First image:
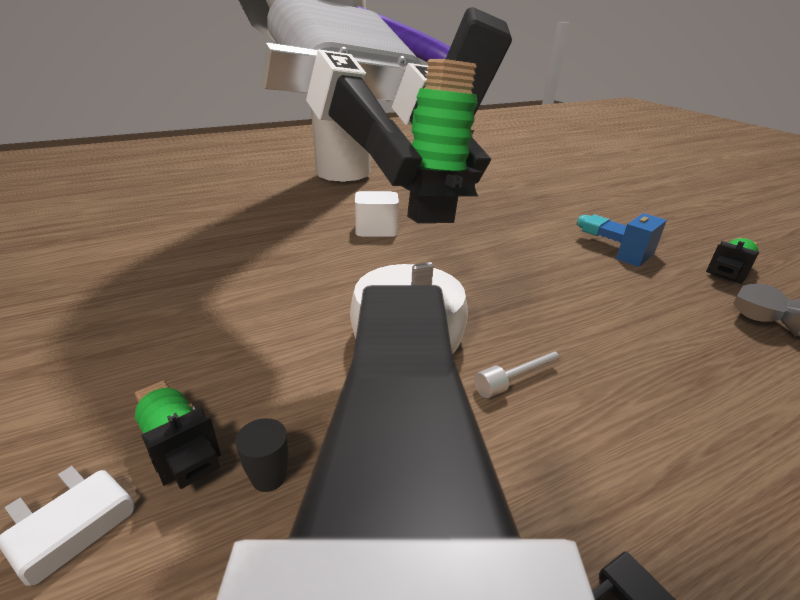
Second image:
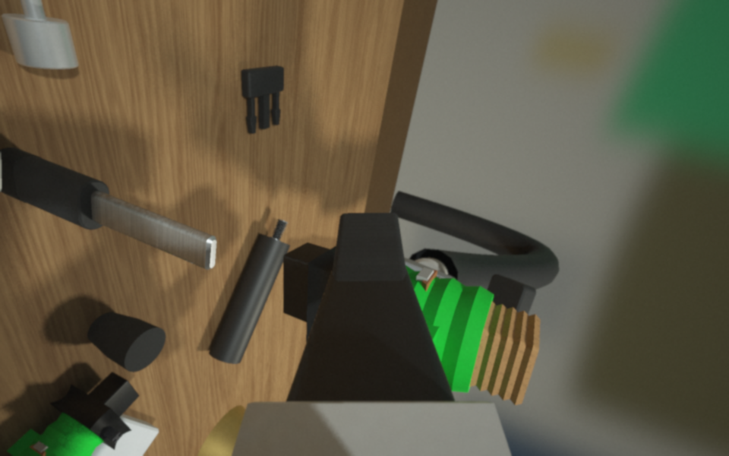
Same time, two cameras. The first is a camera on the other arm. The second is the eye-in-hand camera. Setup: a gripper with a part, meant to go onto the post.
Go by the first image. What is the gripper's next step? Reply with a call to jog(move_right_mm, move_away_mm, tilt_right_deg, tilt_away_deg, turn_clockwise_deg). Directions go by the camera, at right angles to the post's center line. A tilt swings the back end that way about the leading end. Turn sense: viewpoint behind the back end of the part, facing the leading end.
jog(-2.1, 4.5, -4, -9, 3)
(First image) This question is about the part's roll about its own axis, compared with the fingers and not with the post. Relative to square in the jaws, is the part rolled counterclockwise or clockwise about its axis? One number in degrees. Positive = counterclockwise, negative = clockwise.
-12
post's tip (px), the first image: (423, 264)
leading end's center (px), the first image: (430, 219)
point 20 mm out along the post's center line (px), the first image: (425, 227)
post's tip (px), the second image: (213, 254)
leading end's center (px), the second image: (295, 277)
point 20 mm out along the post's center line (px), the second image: (269, 277)
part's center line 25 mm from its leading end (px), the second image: (370, 303)
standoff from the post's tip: 25.7 mm
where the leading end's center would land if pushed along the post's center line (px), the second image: (224, 248)
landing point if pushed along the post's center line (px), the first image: (426, 268)
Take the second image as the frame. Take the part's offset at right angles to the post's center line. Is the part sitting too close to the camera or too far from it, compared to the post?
Too far
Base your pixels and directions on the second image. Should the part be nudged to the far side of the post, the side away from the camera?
No
